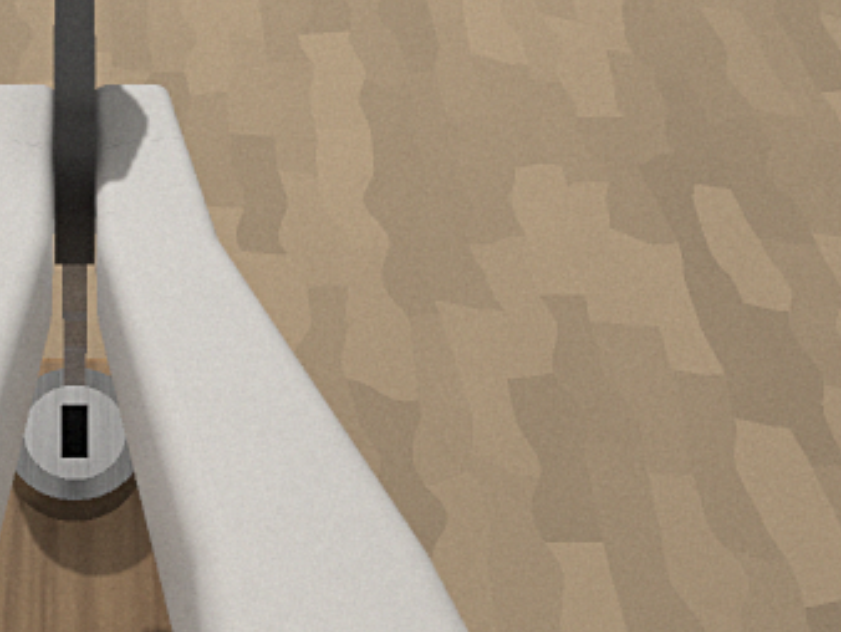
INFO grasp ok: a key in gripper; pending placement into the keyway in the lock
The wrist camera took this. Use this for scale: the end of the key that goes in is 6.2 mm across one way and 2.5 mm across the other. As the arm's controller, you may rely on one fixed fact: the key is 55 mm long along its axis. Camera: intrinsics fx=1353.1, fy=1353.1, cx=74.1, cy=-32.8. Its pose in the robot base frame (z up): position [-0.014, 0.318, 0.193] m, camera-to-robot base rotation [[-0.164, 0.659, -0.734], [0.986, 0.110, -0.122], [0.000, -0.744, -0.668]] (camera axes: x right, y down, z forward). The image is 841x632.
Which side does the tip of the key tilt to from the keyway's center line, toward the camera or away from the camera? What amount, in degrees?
0°

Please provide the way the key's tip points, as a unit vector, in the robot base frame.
[0.00, 0.00, -1.00]

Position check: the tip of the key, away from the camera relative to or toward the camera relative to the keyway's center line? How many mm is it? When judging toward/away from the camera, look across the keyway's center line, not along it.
Toward, 0.1 mm

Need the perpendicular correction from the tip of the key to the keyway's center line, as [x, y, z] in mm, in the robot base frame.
[-0.1, 0.0, 0.0]

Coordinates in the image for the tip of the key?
(74, 377)

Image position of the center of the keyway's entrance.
(74, 431)

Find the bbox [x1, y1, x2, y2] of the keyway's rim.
[61, 405, 88, 458]

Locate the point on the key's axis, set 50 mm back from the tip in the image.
(74, 72)

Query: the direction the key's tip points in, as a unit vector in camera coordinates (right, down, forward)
[0.00, 0.74, 0.67]

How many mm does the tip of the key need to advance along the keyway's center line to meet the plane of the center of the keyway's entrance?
11.9 mm

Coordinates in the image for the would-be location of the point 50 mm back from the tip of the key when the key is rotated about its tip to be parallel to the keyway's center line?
(74, 73)

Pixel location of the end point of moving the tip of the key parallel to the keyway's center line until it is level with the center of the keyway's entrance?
(74, 431)

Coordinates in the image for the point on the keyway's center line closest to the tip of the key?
(74, 377)
